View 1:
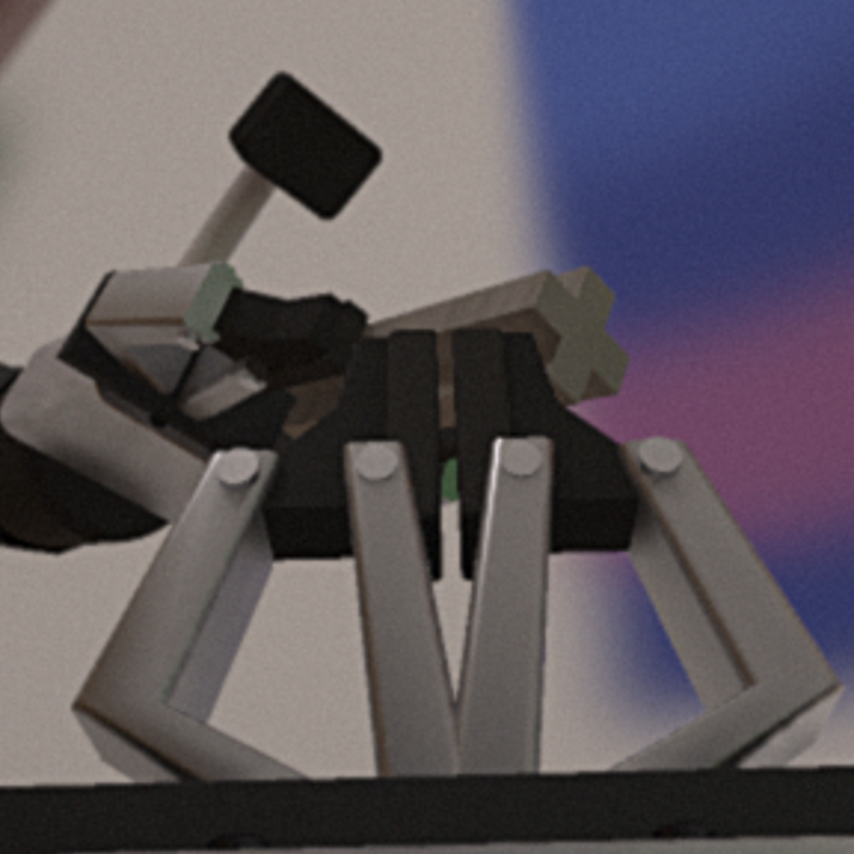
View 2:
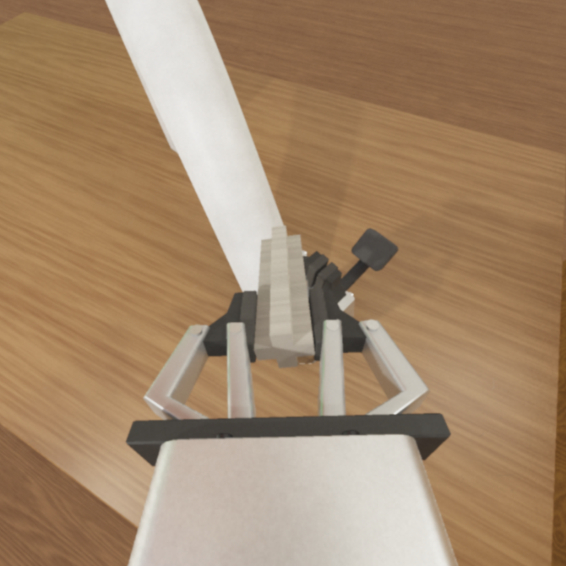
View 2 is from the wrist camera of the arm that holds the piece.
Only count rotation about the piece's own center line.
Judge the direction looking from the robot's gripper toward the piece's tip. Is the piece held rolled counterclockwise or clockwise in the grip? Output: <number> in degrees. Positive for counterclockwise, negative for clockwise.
7
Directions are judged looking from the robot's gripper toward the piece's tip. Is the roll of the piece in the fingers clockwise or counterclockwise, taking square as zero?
Counterclockwise
